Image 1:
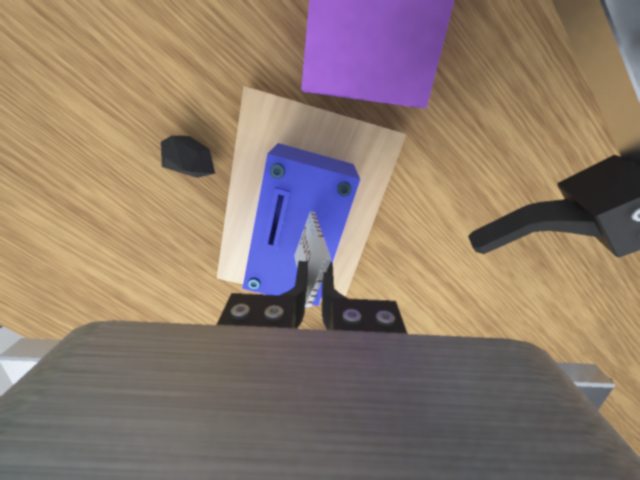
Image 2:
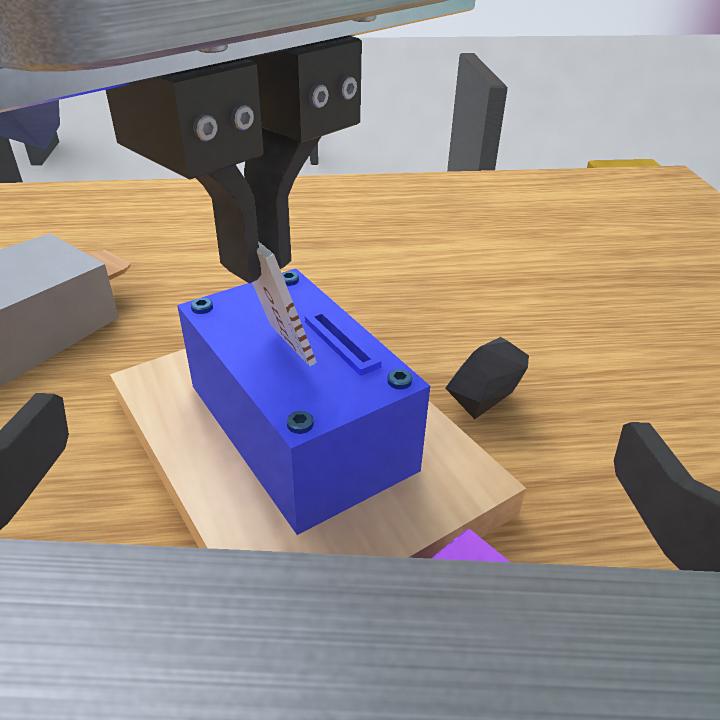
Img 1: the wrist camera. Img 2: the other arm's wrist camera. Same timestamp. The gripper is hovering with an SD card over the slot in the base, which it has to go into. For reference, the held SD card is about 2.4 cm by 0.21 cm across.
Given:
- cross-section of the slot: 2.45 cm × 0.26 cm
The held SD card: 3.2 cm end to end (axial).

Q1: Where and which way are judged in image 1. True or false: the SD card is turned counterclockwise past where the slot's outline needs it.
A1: False

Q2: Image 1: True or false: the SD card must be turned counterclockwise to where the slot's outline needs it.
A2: True

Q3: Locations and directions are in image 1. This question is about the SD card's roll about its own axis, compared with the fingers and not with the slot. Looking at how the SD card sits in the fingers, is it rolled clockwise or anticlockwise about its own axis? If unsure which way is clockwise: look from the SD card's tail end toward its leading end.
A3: clockwise

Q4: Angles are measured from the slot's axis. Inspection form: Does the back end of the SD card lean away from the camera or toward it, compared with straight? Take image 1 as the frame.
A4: The back end leans 7° away from the camera.

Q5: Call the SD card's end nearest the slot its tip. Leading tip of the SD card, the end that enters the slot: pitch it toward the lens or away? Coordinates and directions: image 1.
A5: Away

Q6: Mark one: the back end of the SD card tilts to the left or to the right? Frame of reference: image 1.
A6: right

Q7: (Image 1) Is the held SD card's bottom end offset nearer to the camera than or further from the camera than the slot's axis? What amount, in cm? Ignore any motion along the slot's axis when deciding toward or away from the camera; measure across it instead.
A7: further, 0.21 cm

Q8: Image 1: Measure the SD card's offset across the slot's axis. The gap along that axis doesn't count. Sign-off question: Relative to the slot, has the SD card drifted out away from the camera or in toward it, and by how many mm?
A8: Out away from the camera, 2.1 mm

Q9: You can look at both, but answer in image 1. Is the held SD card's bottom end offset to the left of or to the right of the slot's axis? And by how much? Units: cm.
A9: right, 1.35 cm

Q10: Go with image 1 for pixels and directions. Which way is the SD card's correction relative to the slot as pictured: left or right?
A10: Left
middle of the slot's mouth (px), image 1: (275, 220)
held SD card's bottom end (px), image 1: (304, 234)
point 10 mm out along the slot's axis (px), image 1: (272, 230)
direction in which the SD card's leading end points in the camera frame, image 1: [-0.19, -0.58, 0.79]
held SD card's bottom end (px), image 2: (292, 343)
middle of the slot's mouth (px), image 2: (341, 337)
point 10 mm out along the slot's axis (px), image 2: (341, 305)
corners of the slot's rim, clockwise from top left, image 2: (313, 316), (321, 313), (371, 359), (362, 362)
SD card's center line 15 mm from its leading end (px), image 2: (273, 297)
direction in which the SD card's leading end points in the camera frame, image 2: [0.25, 0.73, 0.63]
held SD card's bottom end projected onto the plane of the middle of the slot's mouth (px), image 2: (293, 349)
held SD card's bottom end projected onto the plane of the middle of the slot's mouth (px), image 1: (304, 232)

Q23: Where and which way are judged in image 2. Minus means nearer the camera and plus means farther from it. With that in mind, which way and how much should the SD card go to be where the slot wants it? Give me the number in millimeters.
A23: +4.8 mm

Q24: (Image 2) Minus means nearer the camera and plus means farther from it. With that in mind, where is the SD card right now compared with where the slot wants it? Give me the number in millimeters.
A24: -4.8 mm
